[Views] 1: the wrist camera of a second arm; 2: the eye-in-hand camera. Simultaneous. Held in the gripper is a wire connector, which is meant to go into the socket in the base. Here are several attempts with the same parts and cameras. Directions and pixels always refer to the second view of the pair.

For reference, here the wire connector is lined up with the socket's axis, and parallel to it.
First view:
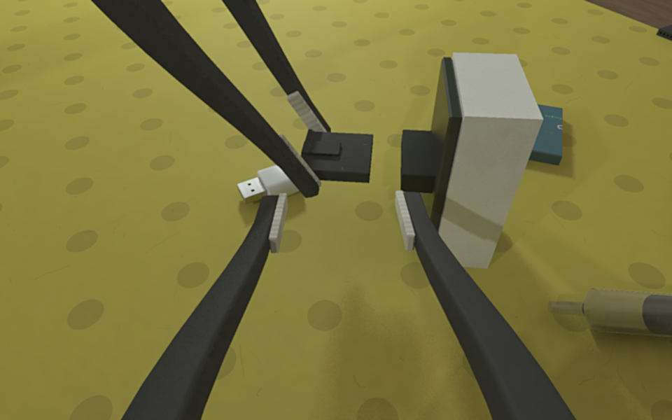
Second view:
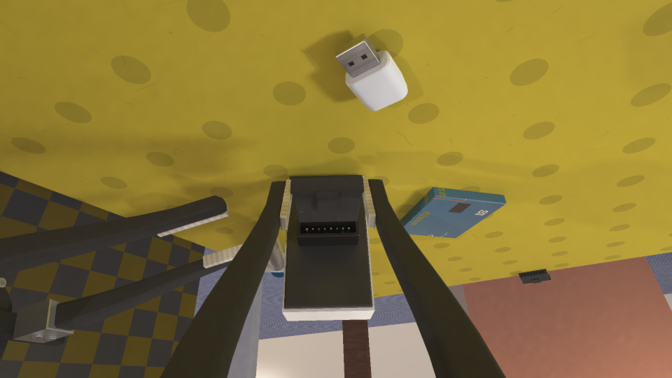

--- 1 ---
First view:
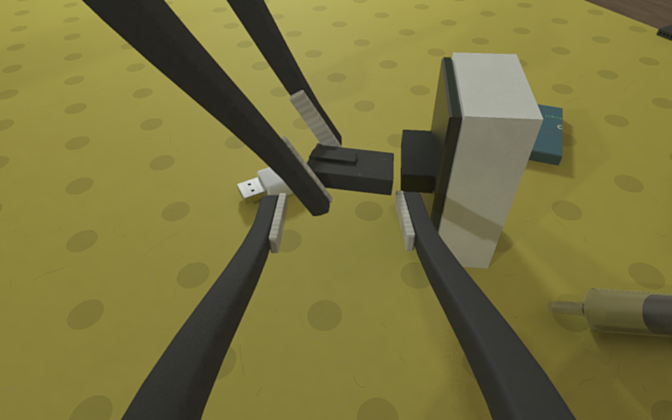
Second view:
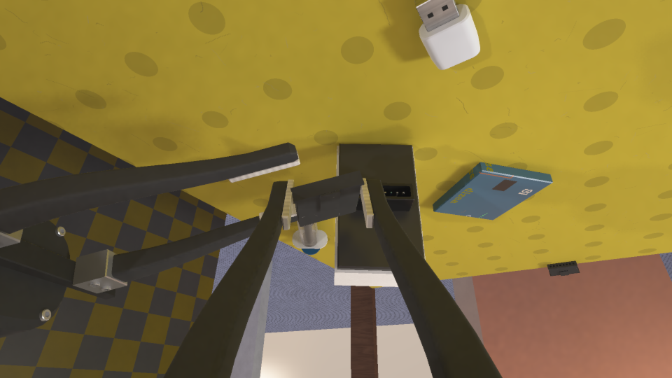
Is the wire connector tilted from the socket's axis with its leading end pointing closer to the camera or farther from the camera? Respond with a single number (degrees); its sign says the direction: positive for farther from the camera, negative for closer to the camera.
2.9
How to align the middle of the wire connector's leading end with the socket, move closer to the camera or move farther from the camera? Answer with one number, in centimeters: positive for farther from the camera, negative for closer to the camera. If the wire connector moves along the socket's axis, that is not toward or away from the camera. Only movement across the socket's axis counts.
1.86
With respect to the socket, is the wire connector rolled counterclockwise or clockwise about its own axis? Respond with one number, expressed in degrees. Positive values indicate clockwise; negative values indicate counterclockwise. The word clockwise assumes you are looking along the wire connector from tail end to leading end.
-18.4
